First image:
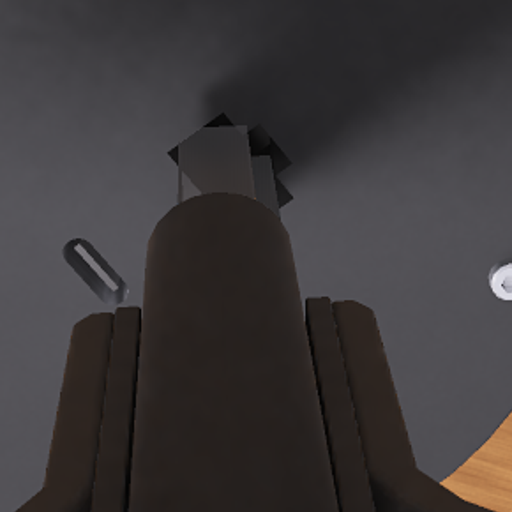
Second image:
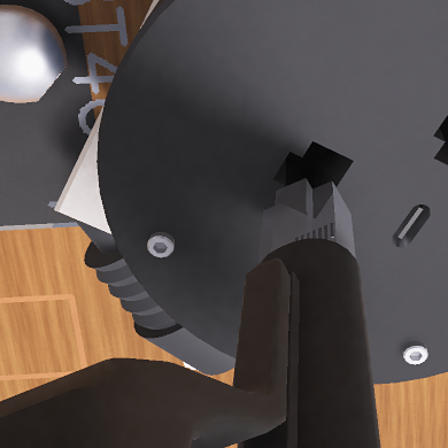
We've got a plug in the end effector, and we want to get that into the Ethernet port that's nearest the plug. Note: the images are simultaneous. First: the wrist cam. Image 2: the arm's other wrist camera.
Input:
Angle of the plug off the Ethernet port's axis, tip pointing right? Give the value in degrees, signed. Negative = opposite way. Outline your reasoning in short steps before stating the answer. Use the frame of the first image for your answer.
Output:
Tip at [215, 180]
30 mm back along its center line: [226, 381]
If it were straight, that would be at [225, 382]
The difference has a component of 0.9 px right
At about 14.04 px/mm, that's 0.9 / 14.04 = 0.1 mm
Its tail end leans asin(0.1 / 30) = 0° that way
Answer: 0

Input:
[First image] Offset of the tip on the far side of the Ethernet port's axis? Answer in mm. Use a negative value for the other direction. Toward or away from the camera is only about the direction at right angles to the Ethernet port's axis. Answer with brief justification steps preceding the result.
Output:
The first image: tip at [215, 180], Ethernet port at [231, 175]
The second image: tip at [307, 211], Ethernet port at [314, 181]
Let g be the gap along the axis, d the offset away from the first image's camera, and s the offset to the right in the first image
s ≈ -1.6 mm
In the first image it looks 0.3 mm out along the axis: 0.46 g + 0.89 d + 0.01 s = 0.3
In the second image it looks 4.5 mm out along the axis: 0.53 g - 0.37 d - 0.76 s = 4.5
Solving: g = 4.7 mm, d = -2.1 mm
Answer: -2.1

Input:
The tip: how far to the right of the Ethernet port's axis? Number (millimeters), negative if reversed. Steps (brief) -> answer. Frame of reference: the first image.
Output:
Tip at [215, 180], Ethernet port at [231, 175]
Gap along the axis ≈ 4.7 mm
Pushed straight in, it lands at [214, 158]
Its miss has a component of 15.8 px left
Scale that way ≈ 9.66 px/mm
Offset = 15.8 / 9.66 = 1.6 mm
Answer: -1.6

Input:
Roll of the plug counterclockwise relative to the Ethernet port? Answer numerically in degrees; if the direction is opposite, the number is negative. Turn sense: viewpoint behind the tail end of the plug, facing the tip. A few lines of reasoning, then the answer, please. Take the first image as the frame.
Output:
Across its tip, its midline runs from [170, 182] to [259, 177]
Matched to the Ethernet port, that would run from [180, 205] to [250, 154]
So it's rolled about 35° clockwise
Answer: -35

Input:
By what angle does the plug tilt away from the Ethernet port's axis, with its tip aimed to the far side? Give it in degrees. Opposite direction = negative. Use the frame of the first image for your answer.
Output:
0

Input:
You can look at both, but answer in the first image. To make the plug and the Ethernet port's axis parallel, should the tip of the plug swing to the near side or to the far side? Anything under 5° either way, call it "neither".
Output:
neither
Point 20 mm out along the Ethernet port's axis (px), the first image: [240, 287]
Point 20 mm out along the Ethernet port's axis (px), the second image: [316, 263]
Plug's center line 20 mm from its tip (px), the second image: [307, 303]
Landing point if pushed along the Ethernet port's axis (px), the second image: [307, 194]

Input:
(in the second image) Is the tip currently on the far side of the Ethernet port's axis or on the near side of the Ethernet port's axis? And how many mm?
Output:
Far side, 2.4 mm

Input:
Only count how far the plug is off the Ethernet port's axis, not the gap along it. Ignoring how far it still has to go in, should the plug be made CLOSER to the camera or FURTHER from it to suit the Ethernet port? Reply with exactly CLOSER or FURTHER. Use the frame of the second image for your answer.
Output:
CLOSER
